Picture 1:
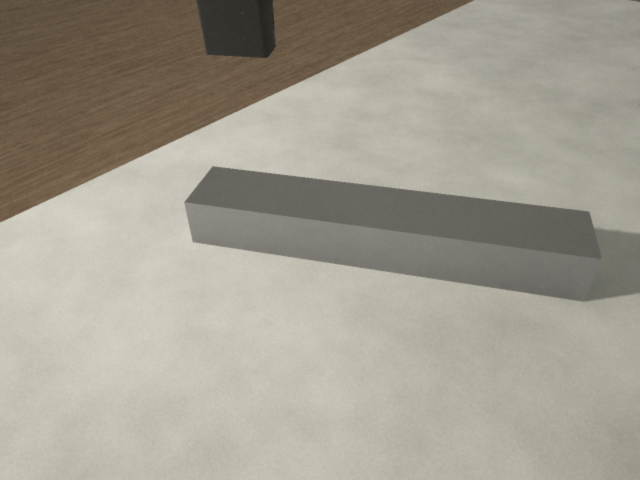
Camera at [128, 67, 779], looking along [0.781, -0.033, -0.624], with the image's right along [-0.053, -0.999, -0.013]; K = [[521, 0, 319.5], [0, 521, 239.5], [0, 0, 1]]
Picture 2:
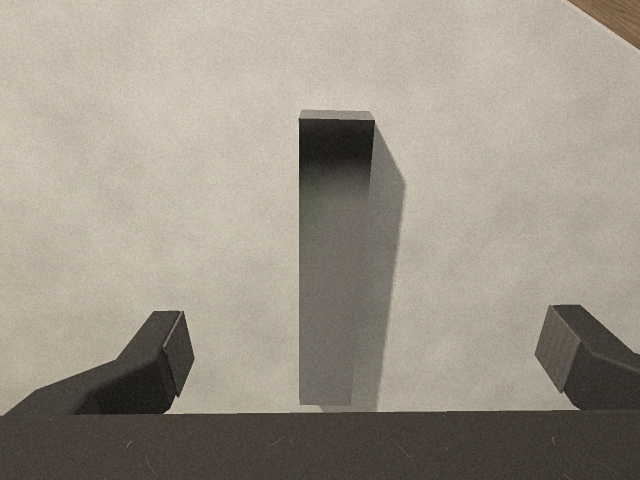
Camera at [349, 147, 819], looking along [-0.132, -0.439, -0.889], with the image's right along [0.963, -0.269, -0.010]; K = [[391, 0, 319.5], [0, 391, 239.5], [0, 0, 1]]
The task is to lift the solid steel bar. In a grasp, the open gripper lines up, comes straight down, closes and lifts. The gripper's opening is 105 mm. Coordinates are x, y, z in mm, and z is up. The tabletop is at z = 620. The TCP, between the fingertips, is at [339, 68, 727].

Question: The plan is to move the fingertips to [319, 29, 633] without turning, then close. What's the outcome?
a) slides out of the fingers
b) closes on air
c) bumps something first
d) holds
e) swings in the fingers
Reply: d
